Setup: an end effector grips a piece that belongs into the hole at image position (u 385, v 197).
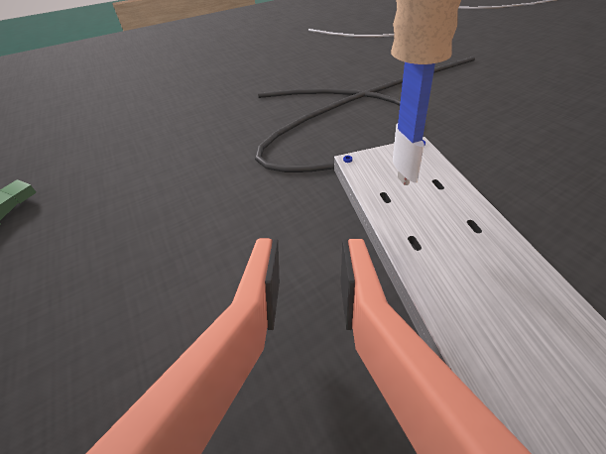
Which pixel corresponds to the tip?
(403, 180)

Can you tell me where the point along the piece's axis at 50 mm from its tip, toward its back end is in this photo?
(421, 46)

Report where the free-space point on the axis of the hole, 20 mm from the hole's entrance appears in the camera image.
(388, 161)

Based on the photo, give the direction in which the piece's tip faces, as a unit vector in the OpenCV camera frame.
[0.06, 0.79, 0.61]

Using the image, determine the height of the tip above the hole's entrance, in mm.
19.6 mm

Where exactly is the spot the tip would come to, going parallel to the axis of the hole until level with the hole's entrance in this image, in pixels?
(398, 216)

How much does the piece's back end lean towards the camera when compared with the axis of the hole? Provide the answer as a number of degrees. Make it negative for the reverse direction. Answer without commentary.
0

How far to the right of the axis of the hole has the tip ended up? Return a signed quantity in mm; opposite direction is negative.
+6.1

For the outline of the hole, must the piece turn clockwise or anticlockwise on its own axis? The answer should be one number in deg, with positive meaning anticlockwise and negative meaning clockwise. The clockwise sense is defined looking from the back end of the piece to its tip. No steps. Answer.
-4

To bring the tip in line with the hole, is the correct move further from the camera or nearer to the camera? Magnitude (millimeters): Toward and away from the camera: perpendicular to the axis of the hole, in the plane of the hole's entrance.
Further, 10.0 mm

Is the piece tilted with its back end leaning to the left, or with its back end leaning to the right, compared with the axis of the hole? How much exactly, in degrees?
0 degrees
